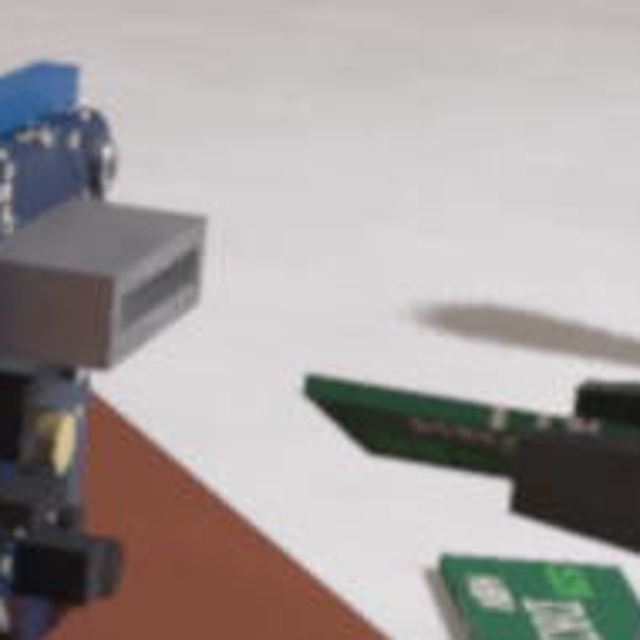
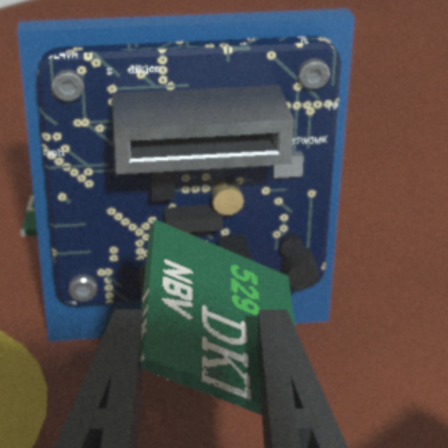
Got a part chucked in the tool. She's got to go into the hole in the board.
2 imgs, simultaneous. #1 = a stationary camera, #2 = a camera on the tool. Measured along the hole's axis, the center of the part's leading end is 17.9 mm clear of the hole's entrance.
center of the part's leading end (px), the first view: [336, 415]
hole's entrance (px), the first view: [160, 291]
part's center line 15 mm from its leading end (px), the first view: [491, 442]
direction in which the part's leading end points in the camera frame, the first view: [-0.91, -0.17, 0.38]
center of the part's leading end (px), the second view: [219, 252]
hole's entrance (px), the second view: [204, 146]
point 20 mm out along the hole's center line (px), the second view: [219, 210]
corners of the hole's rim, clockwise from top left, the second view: [130, 141], [278, 133], [277, 152], [131, 160]
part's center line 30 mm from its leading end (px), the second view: [223, 384]
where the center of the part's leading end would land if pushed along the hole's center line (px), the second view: [206, 192]
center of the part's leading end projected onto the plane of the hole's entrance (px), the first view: [152, 385]
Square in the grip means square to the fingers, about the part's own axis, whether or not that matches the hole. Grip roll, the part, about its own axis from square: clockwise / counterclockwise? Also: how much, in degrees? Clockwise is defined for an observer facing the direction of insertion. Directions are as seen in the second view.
clockwise, 27.1 degrees
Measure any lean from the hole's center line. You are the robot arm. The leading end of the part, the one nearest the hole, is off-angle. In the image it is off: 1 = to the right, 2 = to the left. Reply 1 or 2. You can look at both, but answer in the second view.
1
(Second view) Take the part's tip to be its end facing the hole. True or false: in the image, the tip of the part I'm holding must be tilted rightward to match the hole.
False
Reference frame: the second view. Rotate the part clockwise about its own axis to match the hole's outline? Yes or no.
no
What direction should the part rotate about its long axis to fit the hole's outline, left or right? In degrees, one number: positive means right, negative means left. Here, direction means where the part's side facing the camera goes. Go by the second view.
-27.1
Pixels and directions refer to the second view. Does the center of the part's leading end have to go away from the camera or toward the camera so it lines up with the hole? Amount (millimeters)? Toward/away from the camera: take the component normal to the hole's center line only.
toward, 9.2 mm
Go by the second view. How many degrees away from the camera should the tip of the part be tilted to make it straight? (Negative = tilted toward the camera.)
-2.3°
